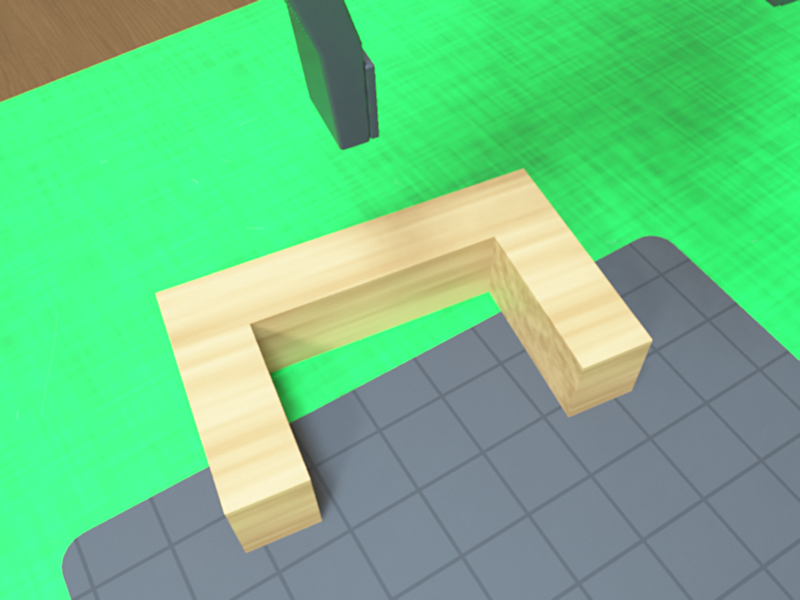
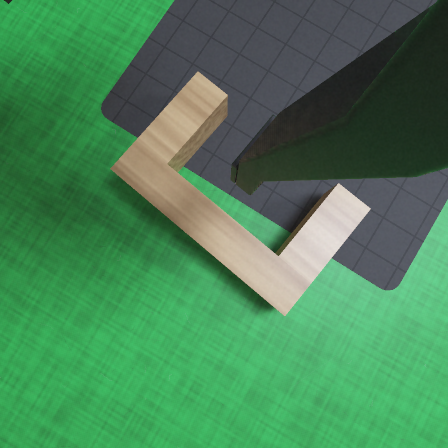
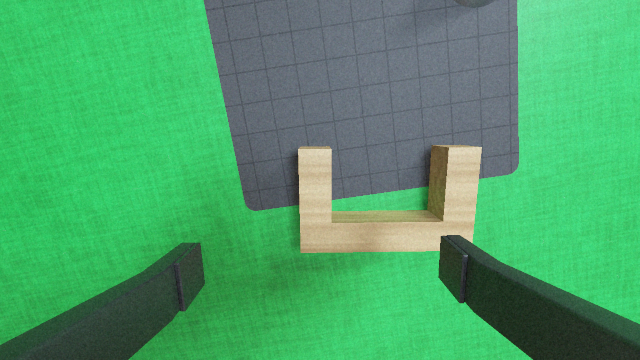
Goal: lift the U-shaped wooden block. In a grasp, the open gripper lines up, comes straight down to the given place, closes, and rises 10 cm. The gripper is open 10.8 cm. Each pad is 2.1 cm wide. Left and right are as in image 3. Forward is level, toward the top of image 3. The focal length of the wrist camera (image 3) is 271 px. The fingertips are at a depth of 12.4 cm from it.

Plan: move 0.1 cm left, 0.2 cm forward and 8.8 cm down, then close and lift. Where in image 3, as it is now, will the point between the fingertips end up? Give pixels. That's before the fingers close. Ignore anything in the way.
[317, 204]

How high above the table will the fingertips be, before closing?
1.9 cm

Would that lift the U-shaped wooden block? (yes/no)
yes

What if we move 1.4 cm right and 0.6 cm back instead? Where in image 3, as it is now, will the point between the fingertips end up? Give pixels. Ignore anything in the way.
[350, 271]

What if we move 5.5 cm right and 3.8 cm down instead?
[412, 229]

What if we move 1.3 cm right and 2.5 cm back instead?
[349, 308]

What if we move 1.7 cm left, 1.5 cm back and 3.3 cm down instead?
[291, 256]

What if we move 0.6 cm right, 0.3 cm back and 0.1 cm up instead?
[335, 267]

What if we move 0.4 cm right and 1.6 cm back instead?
[330, 292]

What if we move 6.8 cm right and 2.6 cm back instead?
[464, 309]
